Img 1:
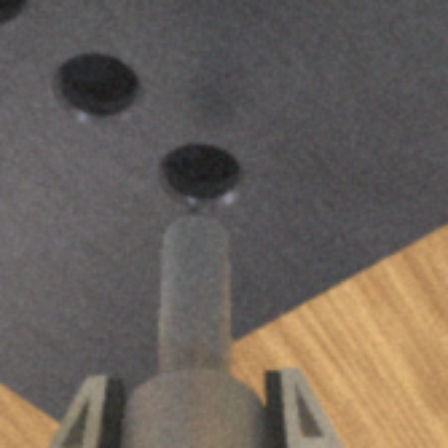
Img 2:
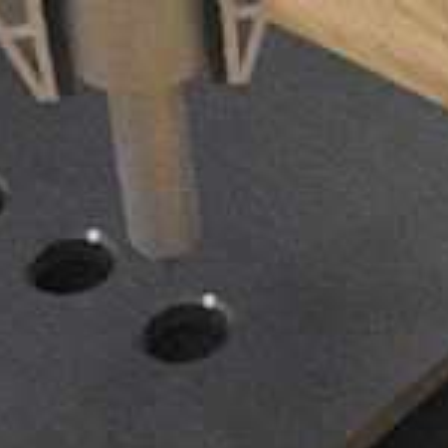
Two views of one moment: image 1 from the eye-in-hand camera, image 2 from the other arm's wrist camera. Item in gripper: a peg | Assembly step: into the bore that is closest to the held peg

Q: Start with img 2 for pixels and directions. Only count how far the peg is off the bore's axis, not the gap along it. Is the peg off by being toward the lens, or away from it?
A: Away from the lens, 2 mm.
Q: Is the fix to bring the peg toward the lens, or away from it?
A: Toward the lens, 2 mm.
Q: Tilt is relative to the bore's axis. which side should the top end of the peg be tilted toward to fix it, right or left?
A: left
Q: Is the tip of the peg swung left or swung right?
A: It's swung left.
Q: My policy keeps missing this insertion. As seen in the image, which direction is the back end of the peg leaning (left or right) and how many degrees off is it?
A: Right, 4 degrees
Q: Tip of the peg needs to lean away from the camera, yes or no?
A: Yes
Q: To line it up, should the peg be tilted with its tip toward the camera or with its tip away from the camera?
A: Tilt it 2° with its tip away from the camera.
